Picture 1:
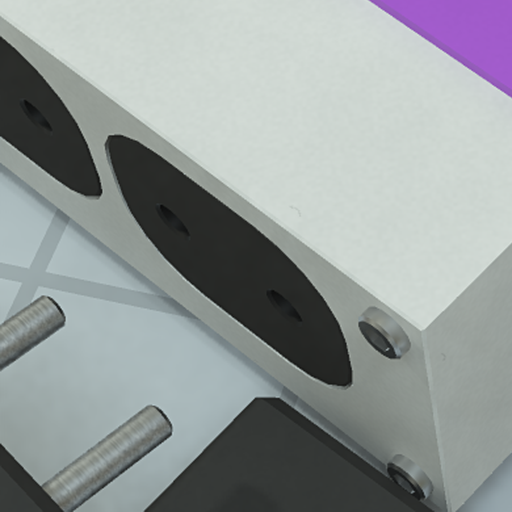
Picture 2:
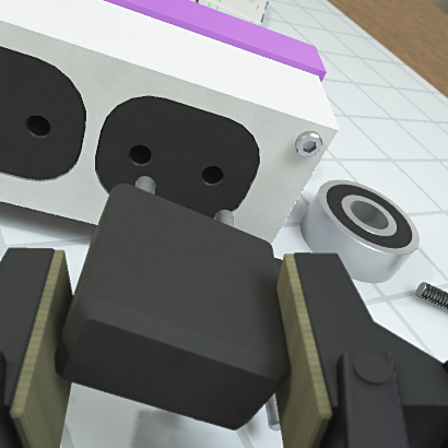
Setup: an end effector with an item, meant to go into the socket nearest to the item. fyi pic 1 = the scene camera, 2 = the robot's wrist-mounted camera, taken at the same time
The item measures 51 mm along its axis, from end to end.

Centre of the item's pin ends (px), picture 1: [109, 362]
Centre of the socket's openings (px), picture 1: [228, 264]
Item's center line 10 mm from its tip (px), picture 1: [36, 415]
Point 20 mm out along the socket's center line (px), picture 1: [103, 378]
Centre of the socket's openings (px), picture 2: [177, 166]
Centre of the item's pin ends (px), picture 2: [185, 200]
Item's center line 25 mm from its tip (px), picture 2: [179, 270]
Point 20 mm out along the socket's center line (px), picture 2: [175, 215]
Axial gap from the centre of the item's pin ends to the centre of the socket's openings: 19.1 mm
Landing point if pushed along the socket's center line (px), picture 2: [186, 154]
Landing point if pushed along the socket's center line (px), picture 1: [229, 252]

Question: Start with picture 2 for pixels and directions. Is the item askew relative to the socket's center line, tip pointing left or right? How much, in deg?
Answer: Right, 3 deg

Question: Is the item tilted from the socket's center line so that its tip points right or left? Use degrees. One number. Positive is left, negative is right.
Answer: -3

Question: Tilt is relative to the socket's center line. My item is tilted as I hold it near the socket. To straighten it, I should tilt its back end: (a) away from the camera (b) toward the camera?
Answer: a

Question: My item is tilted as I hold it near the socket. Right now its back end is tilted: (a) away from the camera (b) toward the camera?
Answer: b

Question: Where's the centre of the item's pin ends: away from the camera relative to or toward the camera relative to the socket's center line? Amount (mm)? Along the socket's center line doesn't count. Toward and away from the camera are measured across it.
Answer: Toward, 3.4 mm

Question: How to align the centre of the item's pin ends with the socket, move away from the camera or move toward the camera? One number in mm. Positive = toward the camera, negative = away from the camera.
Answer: -3.4

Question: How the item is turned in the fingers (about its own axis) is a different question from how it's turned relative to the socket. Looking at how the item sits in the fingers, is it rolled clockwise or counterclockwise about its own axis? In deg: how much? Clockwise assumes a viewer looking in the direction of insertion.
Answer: Clockwise, 22 deg

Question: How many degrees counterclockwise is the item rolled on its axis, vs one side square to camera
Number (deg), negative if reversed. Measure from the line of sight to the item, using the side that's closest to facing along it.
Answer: -19

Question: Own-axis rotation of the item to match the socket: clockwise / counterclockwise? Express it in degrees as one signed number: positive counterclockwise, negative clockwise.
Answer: 6

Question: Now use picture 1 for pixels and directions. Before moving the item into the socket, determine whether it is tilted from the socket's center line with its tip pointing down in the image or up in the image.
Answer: Down

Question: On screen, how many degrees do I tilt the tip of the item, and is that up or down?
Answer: 6°, up

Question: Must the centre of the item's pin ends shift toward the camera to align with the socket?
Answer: No

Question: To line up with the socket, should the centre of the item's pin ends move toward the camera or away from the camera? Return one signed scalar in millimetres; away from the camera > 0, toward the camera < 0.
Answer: 3.9
